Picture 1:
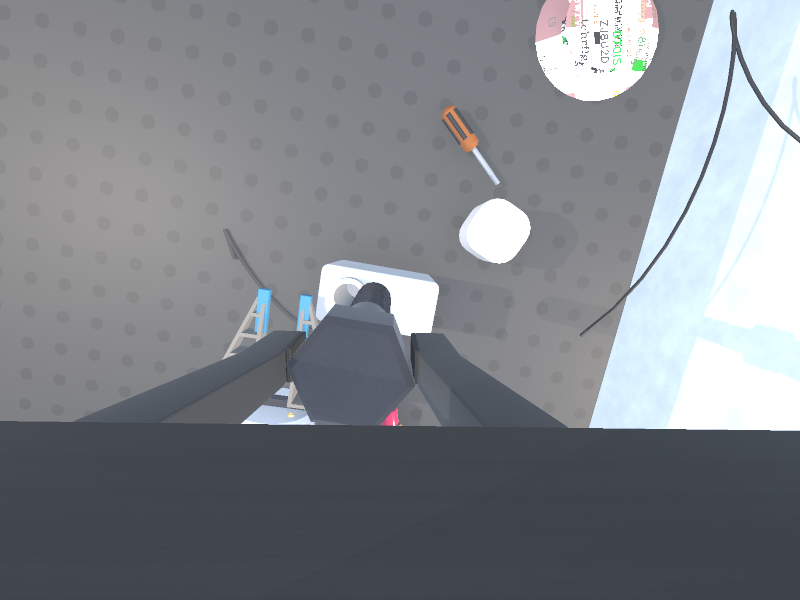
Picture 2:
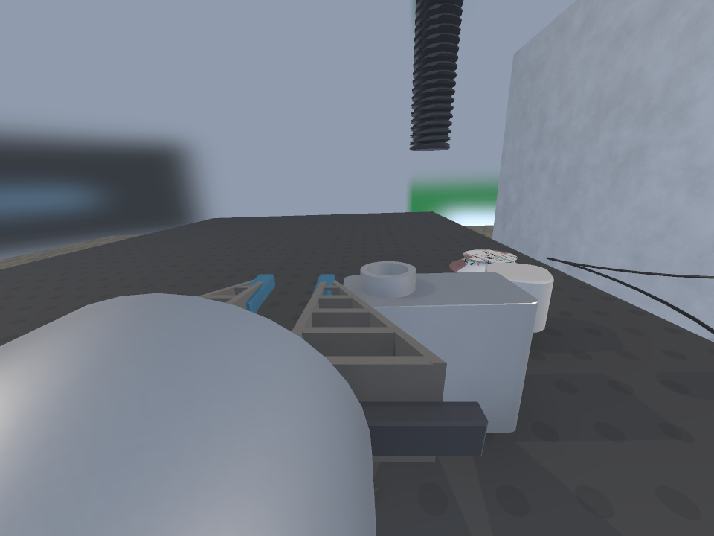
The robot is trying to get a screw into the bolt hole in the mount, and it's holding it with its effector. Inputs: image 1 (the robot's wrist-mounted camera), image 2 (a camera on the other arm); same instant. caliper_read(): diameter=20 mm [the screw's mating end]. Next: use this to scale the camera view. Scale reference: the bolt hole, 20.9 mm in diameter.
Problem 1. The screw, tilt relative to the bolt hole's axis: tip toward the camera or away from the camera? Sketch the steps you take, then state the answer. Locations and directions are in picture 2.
Tip at [429, 149]
50 mm back along its center line: [437, 23]
If it were straight, that would be at [434, 25]
The difference has a component of 1.9 px toward the camera
At about 1.23 px/mm, that's 1.9 / 1.23 = 1.5 mm
Its back end leans asin(1.5 / 50) = 2° that way, so its tip points away from the camera
Answer: Away
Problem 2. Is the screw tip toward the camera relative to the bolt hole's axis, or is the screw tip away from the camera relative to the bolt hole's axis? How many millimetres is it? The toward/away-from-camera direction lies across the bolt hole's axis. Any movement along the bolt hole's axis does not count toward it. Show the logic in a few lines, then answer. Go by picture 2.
Tip at [429, 149], bolt hole at [387, 268]
Gap along the axis ≈ 56.9 mm
Pushed straight in, it lands at [424, 261]
Its miss has a component of 8.2 px away from the camera
Scale that way ≈ 0.54 px/mm
Offset = 8.2 / 0.54 = 15.2 mm
Answer: Away, 15.2 mm
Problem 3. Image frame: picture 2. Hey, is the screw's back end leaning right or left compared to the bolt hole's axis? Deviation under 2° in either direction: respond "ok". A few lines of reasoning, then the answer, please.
Tip at [429, 149]
50 mm back along its center line: [437, 23]
If it were straight, that would be at [434, 25]
The difference has a component of 3.0 px right
At about 2.41 px/mm, that's 3.0 / 2.41 = 1.2 mm
Its back end leans asin(1.2 / 50) = 1° that way, so its tip points left
Answer: ok
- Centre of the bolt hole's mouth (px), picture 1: [347, 297]
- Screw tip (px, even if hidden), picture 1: [373, 298]
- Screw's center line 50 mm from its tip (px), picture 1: [367, 319]
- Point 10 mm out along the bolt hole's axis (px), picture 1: [345, 299]
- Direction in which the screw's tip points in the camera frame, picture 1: [-0.01, -0.19, 0.98]
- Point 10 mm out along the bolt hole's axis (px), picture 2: [387, 249]
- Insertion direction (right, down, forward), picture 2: [0.03, 0.95, 0.30]
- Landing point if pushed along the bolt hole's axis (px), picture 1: [379, 286]
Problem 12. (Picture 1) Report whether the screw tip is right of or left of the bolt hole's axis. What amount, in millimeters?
Right, 23.1 mm
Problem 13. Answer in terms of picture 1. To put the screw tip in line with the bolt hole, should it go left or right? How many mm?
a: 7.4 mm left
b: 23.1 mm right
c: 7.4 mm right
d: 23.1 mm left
d
